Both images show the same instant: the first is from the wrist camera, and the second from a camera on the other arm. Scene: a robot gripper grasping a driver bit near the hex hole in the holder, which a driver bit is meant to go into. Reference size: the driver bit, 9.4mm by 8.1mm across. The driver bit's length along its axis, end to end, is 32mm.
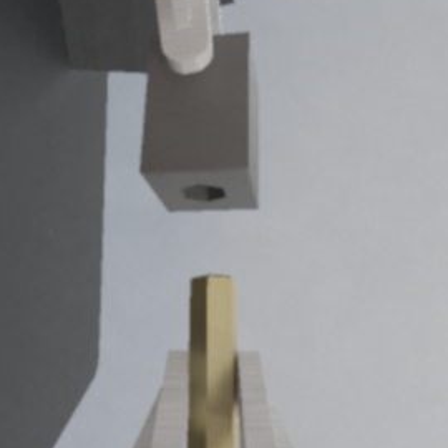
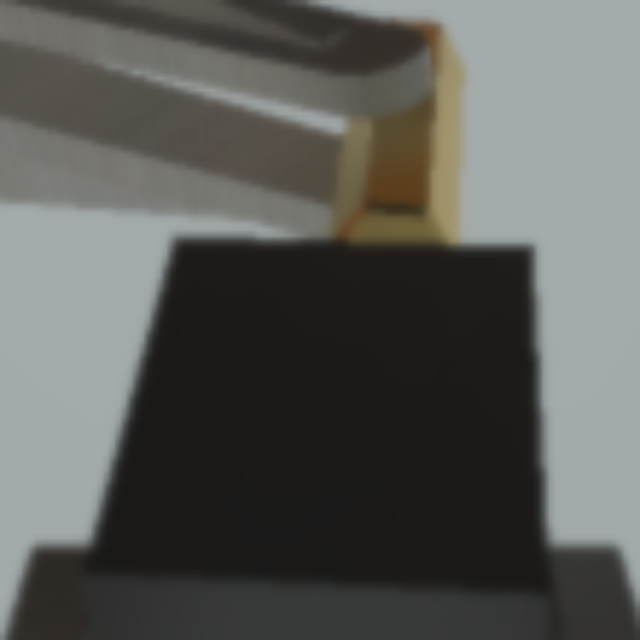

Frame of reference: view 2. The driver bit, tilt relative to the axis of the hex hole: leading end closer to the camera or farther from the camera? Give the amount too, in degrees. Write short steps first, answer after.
Leading end at (391, 257)
20 mm back along its center line: (404, 126)
If it were straight, that would be at (402, 121)
The difference has a component of 4.6 px farther from the camera
At about 10.91 px/mm, that's 4.6 / 10.91 = 0.4 mm
Its back end leans asin(0.4 / 20) = 1° that way, so its leading end points closer to the camera
=> Closer, 1 degree
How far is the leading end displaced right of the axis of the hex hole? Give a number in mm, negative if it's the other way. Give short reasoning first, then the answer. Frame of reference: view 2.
Leading end at (391, 257), hex hole at (353, 374)
Gap along the axis ≈ 16.9 mm
Pushed straight in, it lands at (380, 404)
Its miss has a component of 29.2 px right
Scale that way ≈ 16.04 px/mm
Offset = 29.2 / 16.04 = 1.8 mm
=> 1.8
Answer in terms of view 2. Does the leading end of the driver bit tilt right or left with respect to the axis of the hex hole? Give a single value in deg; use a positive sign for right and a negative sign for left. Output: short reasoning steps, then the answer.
Leading end at (391, 257)
20 mm back along its center line: (404, 126)
If it were straight, that would be at (402, 121)
The difference has a component of 2.6 px right
At about 12.46 px/mm, that's 2.6 / 12.46 = 0.2 mm
Its back end leans asin(0.2 / 20) = 1° that way, so its leading end points left
=> -1
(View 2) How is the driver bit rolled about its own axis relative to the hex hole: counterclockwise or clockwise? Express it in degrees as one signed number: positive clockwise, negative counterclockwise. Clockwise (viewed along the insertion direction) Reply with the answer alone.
-4
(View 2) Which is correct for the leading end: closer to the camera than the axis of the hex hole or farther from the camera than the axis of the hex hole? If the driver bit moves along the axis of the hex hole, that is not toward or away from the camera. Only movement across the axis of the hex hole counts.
Farther
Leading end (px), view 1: (213, 278)
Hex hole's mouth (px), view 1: (203, 193)
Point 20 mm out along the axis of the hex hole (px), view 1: (200, 293)
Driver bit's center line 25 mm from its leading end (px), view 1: (213, 419)
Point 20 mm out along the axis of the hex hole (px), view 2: (370, 206)
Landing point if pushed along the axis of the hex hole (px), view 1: (215, 196)
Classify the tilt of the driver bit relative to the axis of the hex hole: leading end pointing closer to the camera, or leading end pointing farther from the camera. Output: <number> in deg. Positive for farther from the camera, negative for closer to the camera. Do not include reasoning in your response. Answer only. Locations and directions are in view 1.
0
